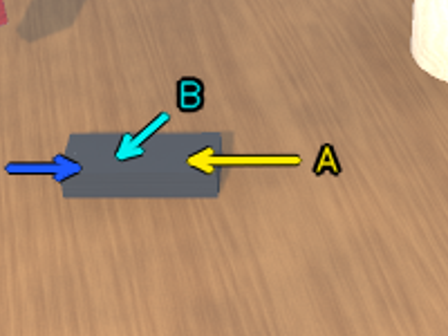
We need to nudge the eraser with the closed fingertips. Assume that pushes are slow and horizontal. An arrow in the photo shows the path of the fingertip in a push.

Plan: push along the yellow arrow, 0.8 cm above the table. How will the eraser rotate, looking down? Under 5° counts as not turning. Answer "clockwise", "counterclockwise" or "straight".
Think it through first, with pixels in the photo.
The push goes from [297, 160] to [192, 160].
In the photo, it goes mostly left.
The center of mass is at [143, 165]. Projected to the push's height, it's at [142, 160].
The push's line passes through the center of mass.
Pushing left, through the center of mass, slides it with almost no turn.
Answer: straight
